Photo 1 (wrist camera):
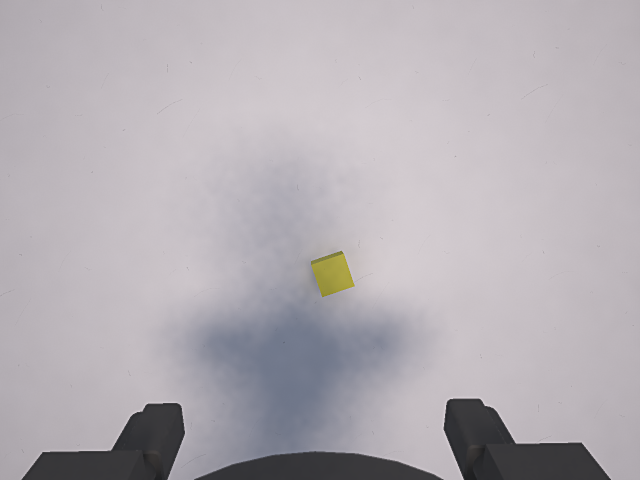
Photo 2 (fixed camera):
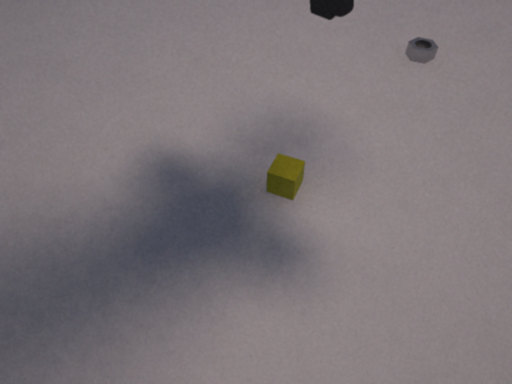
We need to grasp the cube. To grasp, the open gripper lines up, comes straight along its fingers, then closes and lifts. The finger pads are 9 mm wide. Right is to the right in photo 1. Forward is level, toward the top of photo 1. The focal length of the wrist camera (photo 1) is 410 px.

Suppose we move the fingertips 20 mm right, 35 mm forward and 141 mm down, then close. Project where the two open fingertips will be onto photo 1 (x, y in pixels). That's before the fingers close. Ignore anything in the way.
[284, 254] and [406, 253]

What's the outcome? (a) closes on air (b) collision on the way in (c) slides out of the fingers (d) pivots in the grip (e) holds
e

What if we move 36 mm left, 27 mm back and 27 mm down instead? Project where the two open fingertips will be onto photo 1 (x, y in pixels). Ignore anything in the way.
[110, 454] and [323, 451]

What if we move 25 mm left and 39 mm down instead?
[151, 370] and [350, 367]

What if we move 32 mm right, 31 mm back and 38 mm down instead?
[296, 445] and [492, 442]

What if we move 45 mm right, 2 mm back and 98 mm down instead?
[325, 330] and [469, 329]

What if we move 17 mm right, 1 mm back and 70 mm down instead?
[266, 346] and [431, 344]

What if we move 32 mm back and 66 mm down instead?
[229, 415] and [398, 413]

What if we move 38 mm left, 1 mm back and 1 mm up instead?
[54, 423] and [319, 419]

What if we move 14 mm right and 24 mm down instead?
[244, 385] and [462, 382]
